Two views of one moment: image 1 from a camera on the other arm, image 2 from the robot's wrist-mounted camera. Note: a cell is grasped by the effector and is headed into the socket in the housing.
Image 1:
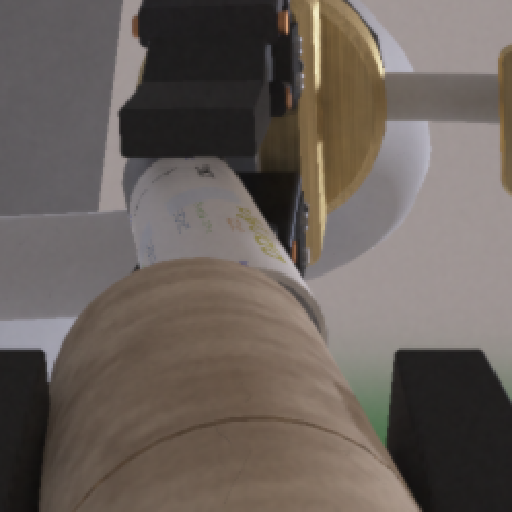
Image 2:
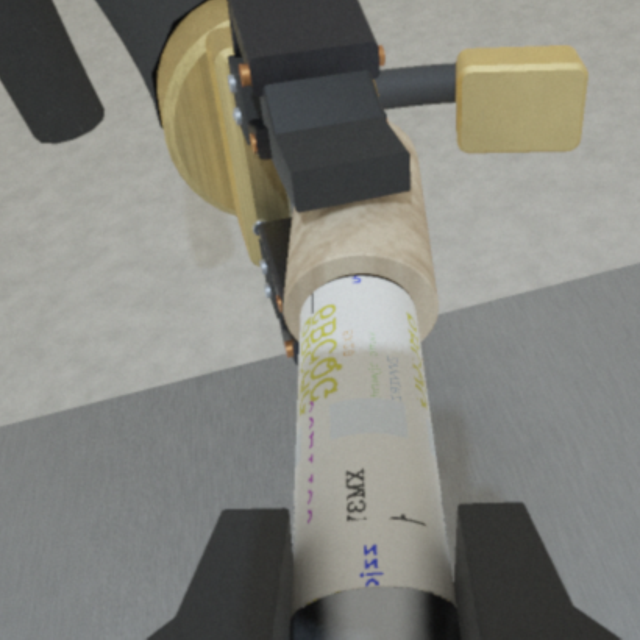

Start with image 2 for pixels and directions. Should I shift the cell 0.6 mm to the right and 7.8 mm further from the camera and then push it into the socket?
Yes. It's already straight, so go ahead.
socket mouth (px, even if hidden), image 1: (190, 391)
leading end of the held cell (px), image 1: (246, 351)
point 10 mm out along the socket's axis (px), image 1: (181, 349)
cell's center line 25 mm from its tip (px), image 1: (212, 269)
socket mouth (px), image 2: (361, 313)
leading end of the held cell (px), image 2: (358, 316)
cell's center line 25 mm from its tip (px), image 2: (364, 434)
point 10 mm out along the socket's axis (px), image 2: (362, 350)
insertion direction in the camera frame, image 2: [-0.03, -0.66, 0.75]
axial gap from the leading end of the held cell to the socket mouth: 8.7 mm
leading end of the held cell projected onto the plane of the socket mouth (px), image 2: (358, 284)
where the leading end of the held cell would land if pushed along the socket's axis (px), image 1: (260, 387)
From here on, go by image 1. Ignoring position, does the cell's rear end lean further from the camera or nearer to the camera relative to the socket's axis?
nearer
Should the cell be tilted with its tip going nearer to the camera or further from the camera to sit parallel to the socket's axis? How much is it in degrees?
2 degrees nearer
